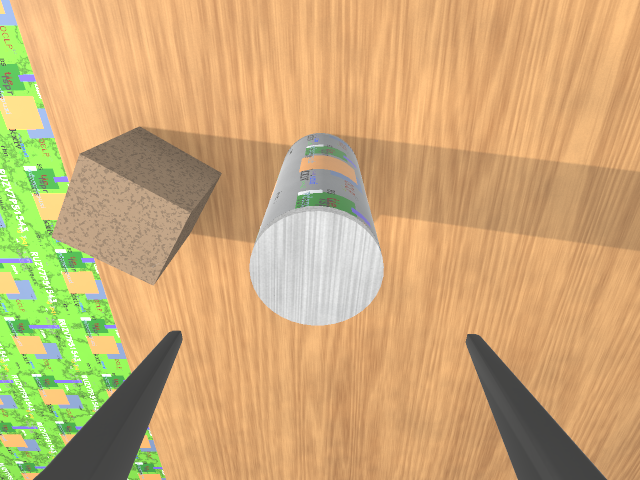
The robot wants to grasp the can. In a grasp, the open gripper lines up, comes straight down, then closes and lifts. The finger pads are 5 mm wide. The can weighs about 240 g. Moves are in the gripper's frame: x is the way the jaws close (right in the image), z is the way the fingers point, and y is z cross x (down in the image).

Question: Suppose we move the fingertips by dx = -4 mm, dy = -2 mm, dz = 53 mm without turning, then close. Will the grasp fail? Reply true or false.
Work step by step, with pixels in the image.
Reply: Open fingertips: (210, 254) and (421, 256)
Their height above the table: 106 mm
Way in: clear.
The fingers overlap it by 28 mm from their tips.
Width at the pads: 52 mm
Once gripped, the pads press on it about 5° from head-on.
Weight: about 240 g
Center of mass: (319, 207), 8 mm horizontally from the middle of where it's gripped
The pads can hold that.
Answer: false

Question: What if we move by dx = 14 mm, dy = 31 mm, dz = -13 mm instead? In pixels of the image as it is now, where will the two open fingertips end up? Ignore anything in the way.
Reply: (223, 427) and (503, 431)

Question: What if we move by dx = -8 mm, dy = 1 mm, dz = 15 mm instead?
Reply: (173, 310) and (431, 313)

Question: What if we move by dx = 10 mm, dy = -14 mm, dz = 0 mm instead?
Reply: (205, 303) and (504, 306)

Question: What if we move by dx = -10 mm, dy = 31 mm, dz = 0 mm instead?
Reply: (168, 396) and (425, 399)
